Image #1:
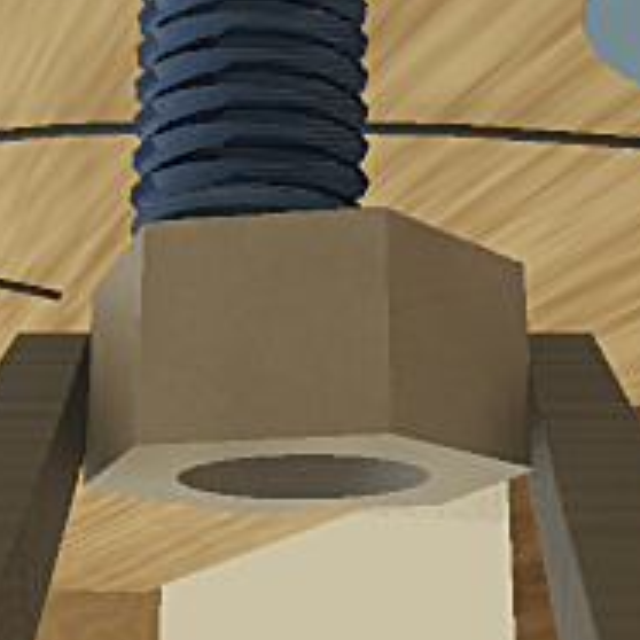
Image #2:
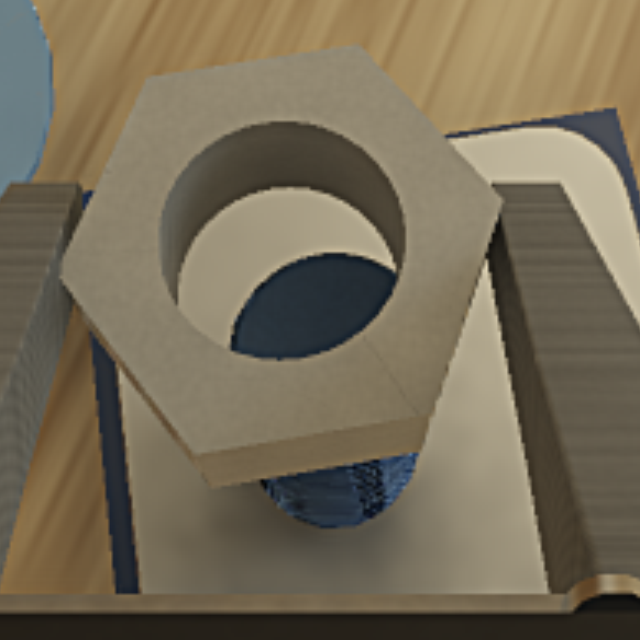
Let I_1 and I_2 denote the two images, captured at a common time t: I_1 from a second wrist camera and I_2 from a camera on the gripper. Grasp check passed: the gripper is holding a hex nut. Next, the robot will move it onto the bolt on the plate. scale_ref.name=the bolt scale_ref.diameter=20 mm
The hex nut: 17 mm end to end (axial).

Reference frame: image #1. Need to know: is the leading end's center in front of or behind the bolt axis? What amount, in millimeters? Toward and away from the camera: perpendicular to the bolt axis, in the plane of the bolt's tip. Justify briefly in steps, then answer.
Image #1: leading end at x=303, y=274, bolt at x=249, y=241
Image #2: leading end at x=288, y=292, bolt at x=335, y=352
Let g be the gap along the axis, d the offset away from image #1's camera, and s the offset to the right in image #1
s ≈ 4.5 mm
In image #1 it looks 2.8 mm out along the axis: 0.95 g + 0.31 d - 0.01 s = 2.8
In image #2 it looks 5.3 mm out along the axis: 0.23 g + 0.97 d + 0.02 s = 5.3
Solving: g = 1.3 mm, d = 5.1 mm
Answer: 5.1 mm behind
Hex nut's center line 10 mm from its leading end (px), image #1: x=303, y=392
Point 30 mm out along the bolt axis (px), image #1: x=242, y=627
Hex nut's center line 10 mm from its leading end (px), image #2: x=284, y=260
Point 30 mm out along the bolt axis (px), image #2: x=336, y=256
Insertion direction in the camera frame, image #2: [0.01, 0.46, 0.89]
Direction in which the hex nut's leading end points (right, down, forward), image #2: [0.01, 0.46, 0.89]
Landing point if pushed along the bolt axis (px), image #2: x=288, y=296
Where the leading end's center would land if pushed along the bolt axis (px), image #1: x=303, y=260
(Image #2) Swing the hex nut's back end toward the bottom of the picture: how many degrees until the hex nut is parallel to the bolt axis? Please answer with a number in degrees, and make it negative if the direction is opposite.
0
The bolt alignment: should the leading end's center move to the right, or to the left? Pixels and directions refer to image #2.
Right
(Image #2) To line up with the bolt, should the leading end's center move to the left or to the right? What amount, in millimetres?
4.3 mm right
